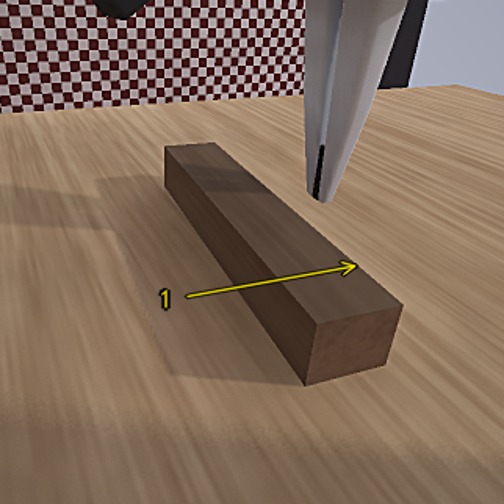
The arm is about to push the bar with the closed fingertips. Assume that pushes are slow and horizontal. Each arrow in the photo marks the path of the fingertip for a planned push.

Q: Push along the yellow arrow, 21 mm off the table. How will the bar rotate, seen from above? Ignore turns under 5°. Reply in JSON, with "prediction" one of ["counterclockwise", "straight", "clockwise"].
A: {"prediction": "counterclockwise"}
